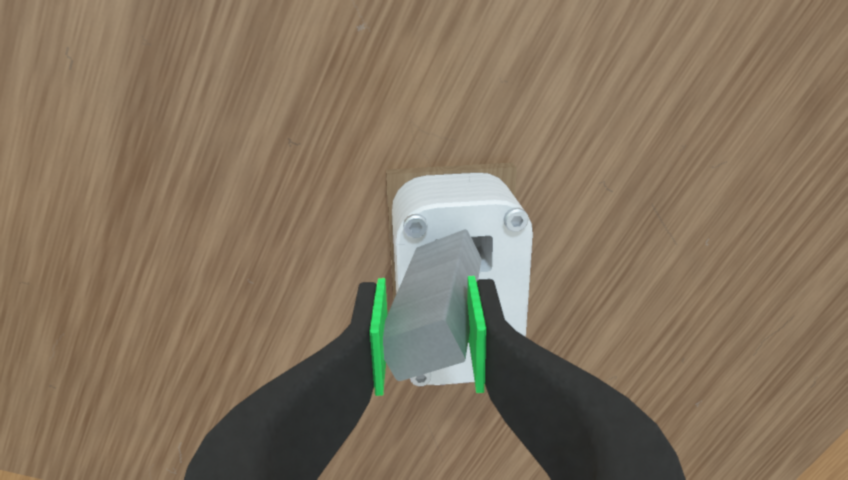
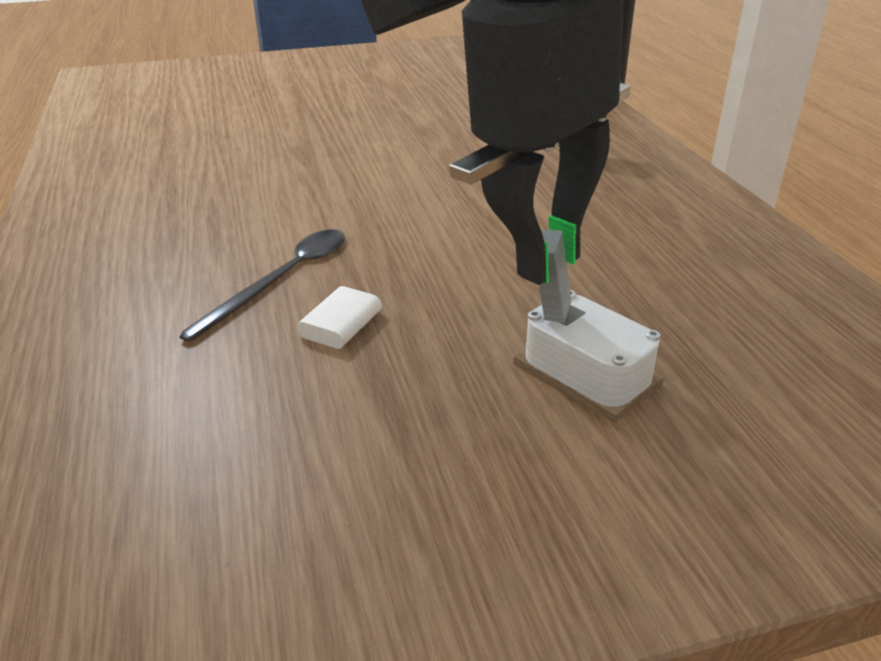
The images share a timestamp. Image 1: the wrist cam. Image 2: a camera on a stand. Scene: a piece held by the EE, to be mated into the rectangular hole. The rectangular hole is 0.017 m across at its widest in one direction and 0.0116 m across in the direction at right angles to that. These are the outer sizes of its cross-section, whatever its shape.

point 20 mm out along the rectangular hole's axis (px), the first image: (476, 291)

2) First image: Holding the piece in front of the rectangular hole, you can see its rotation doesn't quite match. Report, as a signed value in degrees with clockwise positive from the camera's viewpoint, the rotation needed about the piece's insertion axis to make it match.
+25 degrees

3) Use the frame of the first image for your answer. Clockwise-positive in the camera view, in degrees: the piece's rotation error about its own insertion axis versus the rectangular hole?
-25°
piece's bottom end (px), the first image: (448, 254)
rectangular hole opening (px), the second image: (567, 314)

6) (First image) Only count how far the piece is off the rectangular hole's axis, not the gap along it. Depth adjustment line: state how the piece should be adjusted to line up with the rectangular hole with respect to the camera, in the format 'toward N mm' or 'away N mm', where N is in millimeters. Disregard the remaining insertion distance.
away 4.0 mm

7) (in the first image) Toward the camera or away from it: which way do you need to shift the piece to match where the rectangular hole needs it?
Away
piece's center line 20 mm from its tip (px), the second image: (553, 281)
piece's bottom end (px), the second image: (558, 310)
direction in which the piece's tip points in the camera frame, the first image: [0.17, -0.41, 0.90]
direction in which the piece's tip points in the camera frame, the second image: [0.21, 0.69, 0.69]
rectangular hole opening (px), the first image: (463, 255)
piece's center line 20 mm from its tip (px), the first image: (438, 290)
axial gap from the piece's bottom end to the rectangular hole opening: 4.0 mm
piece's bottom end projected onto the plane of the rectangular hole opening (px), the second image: (557, 316)
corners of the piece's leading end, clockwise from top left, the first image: (414, 248), (466, 228), (482, 261), (431, 279)

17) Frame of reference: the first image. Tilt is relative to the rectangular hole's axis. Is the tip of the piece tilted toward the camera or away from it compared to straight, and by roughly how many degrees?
Away from the camera, 6°

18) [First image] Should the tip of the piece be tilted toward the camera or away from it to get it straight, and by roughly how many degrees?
Toward the camera, 6°
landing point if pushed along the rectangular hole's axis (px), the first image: (446, 248)

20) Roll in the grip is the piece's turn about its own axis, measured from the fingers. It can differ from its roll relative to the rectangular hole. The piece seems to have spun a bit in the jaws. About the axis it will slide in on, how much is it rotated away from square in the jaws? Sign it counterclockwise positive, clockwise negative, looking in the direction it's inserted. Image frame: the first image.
25°
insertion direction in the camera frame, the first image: [-0.10, -0.42, 0.90]
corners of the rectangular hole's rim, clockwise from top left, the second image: (548, 317), (569, 304), (587, 312), (566, 326)
